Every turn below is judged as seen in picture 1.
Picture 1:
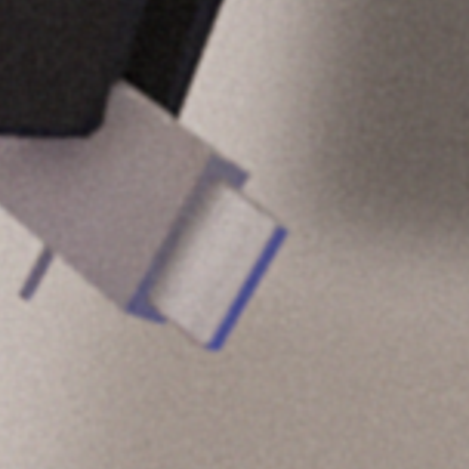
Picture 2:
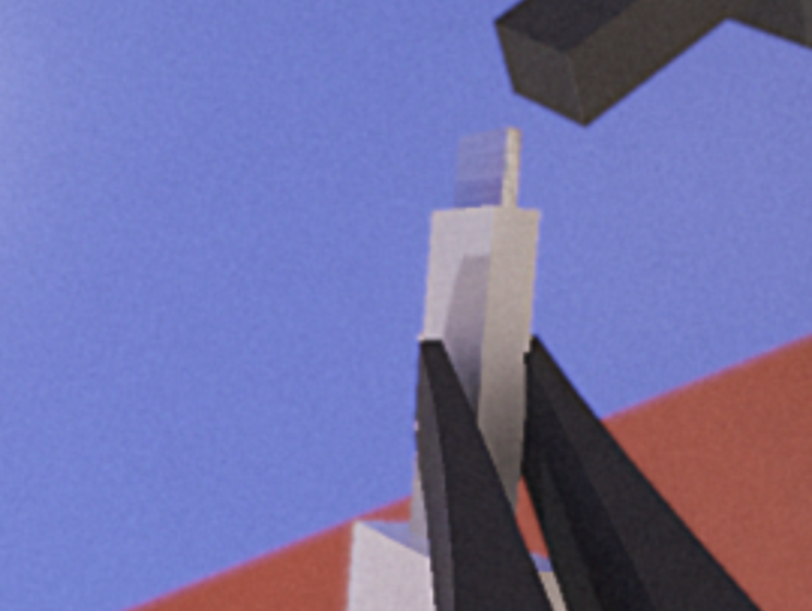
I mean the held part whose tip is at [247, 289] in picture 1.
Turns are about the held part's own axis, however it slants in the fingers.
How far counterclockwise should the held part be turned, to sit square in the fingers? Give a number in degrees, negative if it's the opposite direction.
-13
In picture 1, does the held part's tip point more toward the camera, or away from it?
Toward
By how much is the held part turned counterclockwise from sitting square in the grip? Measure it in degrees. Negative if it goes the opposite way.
13
